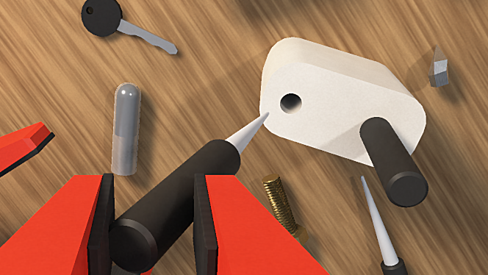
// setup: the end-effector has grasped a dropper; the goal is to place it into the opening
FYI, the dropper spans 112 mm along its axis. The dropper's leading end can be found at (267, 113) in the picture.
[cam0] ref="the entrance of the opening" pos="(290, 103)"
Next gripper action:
Tilt the dropper's rear end 14° right and 3° away from the camera, pivoting on its tip. Shift the dropper 9 mm right and 3 mm away from the camera. Then push it straight in.
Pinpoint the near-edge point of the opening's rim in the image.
(290, 93)
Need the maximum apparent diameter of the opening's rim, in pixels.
22 px
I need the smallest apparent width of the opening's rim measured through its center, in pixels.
21 px
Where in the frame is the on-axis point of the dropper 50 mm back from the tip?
(225, 154)
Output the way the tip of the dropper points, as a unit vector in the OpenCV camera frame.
[0.42, -0.30, 0.86]
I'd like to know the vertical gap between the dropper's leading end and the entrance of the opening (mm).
21 mm
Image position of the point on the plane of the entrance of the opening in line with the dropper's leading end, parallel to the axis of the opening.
(267, 98)
